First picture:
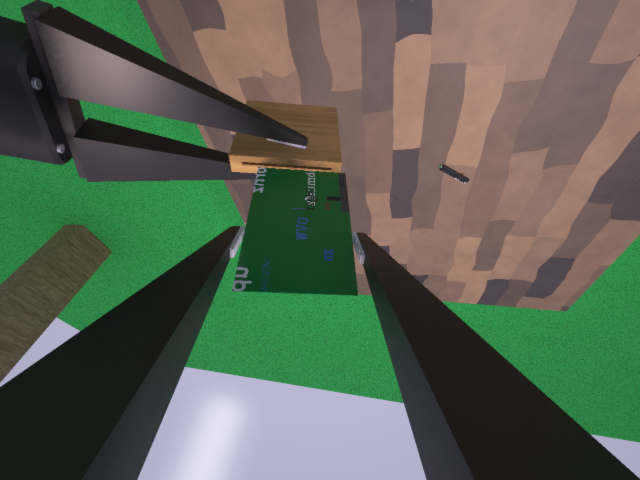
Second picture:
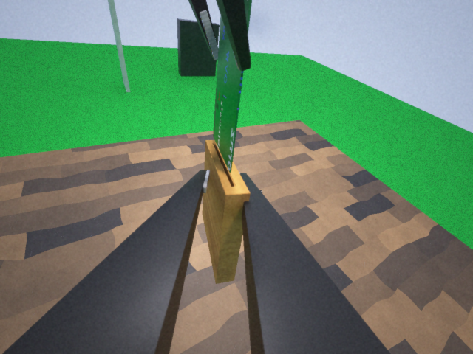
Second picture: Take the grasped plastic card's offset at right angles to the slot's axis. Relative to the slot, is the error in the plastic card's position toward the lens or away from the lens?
Away from the lens

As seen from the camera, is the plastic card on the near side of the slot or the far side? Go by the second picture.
far

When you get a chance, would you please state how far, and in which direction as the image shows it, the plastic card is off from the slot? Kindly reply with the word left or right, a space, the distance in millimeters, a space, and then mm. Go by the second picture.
left 1.5 mm
